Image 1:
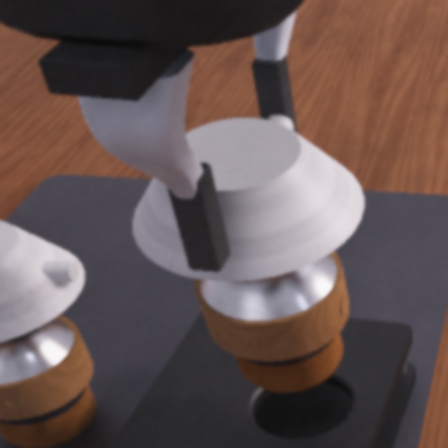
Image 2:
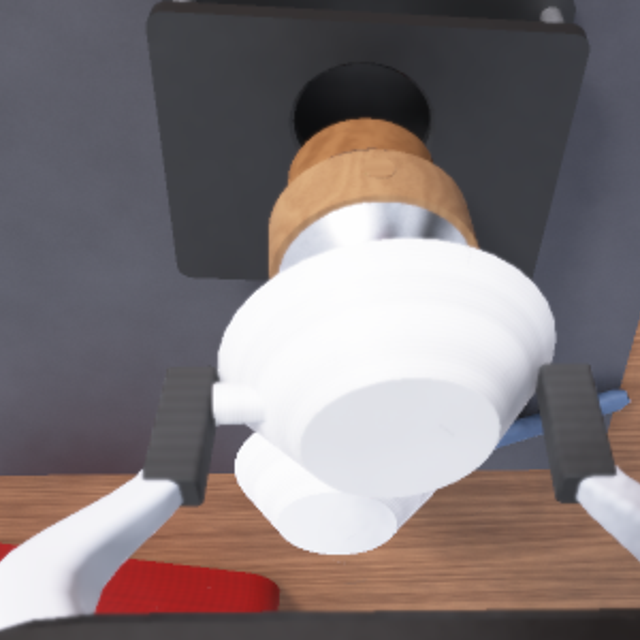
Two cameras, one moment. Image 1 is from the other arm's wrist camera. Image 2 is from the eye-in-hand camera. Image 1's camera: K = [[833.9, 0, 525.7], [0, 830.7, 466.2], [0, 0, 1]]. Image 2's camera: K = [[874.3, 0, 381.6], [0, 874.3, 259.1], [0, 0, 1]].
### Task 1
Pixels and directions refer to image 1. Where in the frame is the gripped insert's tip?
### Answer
(291, 356)

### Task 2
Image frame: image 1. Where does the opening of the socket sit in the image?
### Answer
(302, 402)

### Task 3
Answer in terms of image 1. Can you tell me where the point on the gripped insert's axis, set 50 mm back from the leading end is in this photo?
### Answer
(253, 219)

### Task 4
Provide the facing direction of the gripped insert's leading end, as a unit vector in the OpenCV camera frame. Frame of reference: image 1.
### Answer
[-0.02, 0.62, 0.79]

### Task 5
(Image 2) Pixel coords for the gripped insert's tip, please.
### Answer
(361, 177)

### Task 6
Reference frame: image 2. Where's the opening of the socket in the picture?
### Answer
(362, 127)

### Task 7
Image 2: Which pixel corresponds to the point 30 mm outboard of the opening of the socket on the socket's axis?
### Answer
(361, 209)

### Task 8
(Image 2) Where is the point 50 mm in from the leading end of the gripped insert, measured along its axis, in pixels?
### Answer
(387, 351)

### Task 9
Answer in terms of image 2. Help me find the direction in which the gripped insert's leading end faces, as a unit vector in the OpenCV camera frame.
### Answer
[-0.11, -0.68, 0.73]

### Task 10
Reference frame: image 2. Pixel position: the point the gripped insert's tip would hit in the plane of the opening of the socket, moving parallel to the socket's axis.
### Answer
(362, 127)

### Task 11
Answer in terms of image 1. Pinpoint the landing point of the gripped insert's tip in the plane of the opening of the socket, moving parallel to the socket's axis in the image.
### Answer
(302, 402)

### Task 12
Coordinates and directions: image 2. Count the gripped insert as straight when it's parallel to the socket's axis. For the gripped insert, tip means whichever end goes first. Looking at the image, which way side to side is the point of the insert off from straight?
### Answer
Left

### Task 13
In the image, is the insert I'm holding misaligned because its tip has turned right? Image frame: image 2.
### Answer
No

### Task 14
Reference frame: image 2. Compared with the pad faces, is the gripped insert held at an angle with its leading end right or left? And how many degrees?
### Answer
left, 5.7°

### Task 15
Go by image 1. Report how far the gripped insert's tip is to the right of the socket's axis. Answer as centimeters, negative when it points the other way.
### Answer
-0.01

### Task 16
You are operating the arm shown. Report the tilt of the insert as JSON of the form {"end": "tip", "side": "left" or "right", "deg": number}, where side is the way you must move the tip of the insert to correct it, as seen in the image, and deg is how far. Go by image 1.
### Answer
{"end": "tip", "side": "left", "deg": 2.2}
